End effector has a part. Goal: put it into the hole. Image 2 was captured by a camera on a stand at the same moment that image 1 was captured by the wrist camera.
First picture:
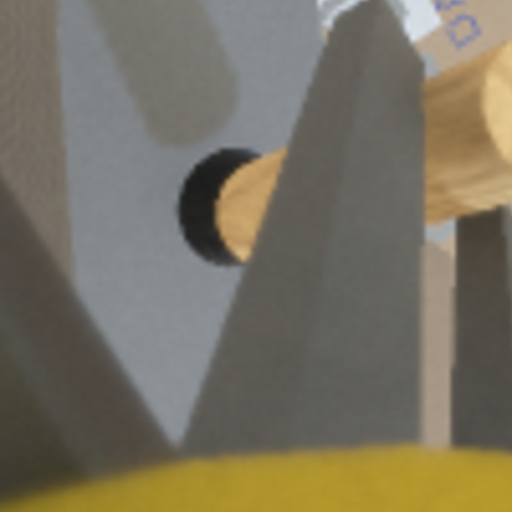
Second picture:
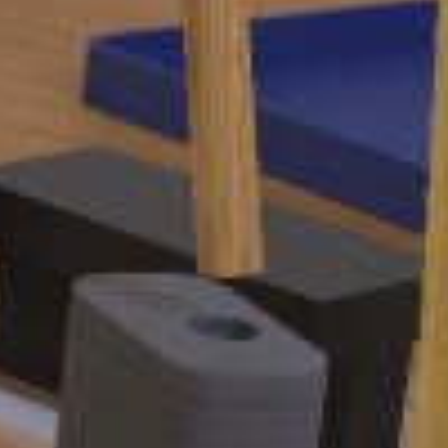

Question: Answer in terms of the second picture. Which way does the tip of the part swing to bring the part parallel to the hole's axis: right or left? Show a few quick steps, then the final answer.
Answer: Tip at [230, 271]
30 mm back along its center line: [219, 92]
If it were straight, that would be at [251, 97]
The difference has a component of 32.3 px left
At about 6.13 px/mm, that's 32.3 / 6.13 = 5.3 mm
Its rear end leans asin(5.3 / 30) = 10° that way, so its tip points right
Final answer: Left
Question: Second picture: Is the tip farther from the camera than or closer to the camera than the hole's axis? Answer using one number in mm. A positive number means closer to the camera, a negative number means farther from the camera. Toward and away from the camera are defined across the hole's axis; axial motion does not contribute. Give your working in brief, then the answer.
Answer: The second picture: tip at [230, 271], hole at [223, 327]
The first picture: tip at [269, 213], hole at [233, 207]
Let g be the gap along the axis, d the offset away from the second picture's camera, and s the offset to the right in the second picture
s ≈ 0.1 mm
In the second picture it looks 9.4 mm out along the axis: 0.95 g + 0.3 d = 9.4
In the first picture it looks -0.2 mm across the axis (down is positive): -0.98 d + 0.18 s = -0.2
Solving: g = 9.8 mm, d = 0.2 mm
Final answer: -0.2
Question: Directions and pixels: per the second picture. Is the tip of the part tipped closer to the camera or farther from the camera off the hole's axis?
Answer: Closer
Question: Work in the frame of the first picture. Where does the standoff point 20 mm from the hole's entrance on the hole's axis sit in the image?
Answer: [305, 223]
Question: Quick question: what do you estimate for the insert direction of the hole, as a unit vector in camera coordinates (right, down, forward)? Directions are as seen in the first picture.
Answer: [-0.41, 0.08, 0.91]
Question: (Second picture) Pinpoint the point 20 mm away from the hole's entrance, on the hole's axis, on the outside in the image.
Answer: [237, 212]
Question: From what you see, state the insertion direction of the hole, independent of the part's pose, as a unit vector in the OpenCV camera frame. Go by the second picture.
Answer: [-0.09, 0.97, 0.22]
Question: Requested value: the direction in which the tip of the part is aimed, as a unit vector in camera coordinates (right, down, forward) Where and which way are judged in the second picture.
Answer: [0.07, 0.99, 0.08]
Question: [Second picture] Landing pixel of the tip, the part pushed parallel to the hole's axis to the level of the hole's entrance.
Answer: [223, 327]
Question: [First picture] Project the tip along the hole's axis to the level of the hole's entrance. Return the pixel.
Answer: [235, 206]
